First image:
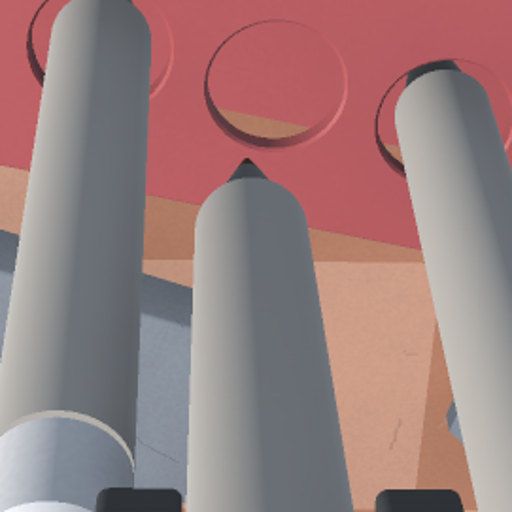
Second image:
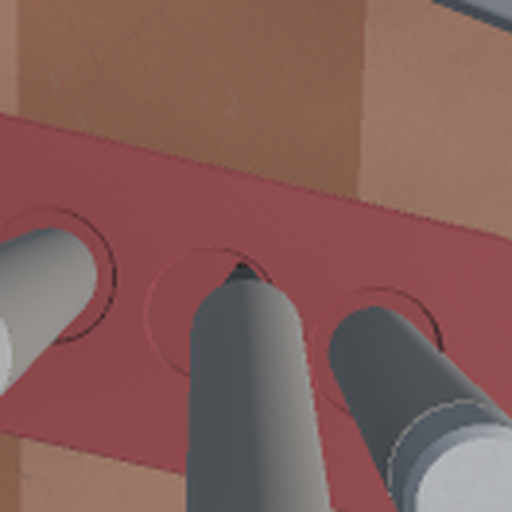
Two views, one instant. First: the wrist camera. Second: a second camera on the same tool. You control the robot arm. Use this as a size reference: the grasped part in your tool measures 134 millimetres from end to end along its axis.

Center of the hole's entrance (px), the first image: (276, 87)
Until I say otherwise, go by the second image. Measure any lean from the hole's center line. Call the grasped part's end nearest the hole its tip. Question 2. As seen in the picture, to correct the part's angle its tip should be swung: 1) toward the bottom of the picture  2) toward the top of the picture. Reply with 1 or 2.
1
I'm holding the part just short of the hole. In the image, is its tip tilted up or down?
Up
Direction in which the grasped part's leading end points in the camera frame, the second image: [-0.02, -0.43, 0.90]
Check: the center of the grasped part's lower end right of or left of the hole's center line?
Right
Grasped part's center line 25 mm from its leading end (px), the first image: (250, 221)
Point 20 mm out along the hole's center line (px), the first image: (282, 158)
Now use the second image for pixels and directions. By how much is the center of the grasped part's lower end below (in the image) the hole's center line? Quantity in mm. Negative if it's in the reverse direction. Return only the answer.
-7
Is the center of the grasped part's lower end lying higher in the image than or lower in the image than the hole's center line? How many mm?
7 mm higher
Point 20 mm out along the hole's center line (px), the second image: (211, 331)
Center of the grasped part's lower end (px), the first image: (246, 162)
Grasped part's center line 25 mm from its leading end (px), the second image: (245, 322)
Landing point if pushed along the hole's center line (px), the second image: (241, 262)
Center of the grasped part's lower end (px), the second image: (241, 266)
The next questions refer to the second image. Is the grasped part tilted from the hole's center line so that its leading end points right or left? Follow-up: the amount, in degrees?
0.6° left
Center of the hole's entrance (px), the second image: (212, 316)
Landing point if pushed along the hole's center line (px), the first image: (245, 138)
